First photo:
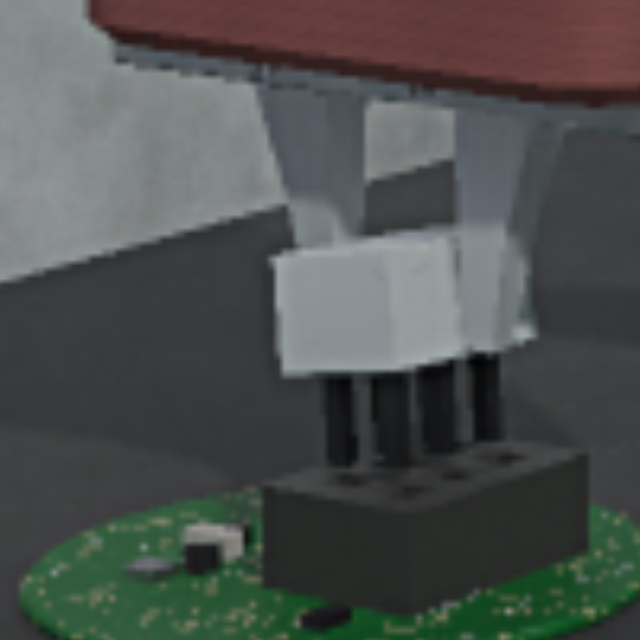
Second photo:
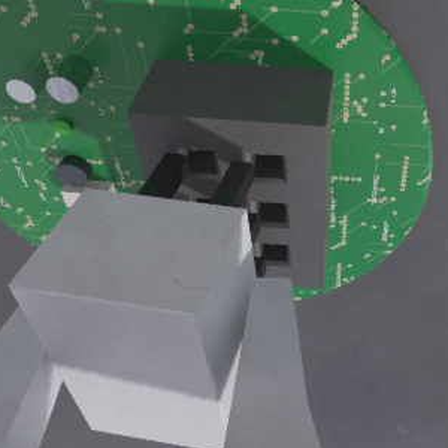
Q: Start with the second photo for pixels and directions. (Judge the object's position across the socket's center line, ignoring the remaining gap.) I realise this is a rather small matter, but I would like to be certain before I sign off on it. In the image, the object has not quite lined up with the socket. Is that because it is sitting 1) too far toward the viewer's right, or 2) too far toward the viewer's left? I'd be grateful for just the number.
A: 2

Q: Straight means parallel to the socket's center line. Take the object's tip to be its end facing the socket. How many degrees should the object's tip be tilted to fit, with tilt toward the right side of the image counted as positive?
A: -8°

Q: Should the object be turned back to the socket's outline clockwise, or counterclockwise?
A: clockwise

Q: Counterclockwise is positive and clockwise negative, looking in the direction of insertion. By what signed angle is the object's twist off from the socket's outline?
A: +3°
